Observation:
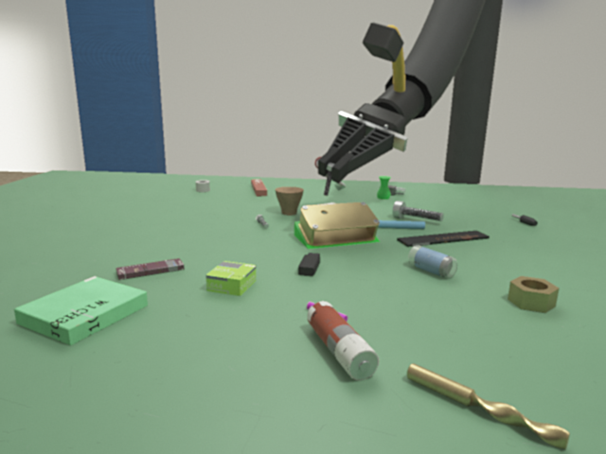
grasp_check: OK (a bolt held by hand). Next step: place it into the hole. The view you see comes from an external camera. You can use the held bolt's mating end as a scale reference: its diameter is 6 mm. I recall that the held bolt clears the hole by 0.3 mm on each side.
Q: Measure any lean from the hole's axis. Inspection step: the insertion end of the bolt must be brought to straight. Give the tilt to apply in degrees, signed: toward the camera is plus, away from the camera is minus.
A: -9.2°
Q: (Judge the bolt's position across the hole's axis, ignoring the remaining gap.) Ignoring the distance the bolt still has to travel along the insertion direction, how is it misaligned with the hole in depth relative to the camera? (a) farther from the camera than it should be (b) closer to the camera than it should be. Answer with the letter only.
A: a
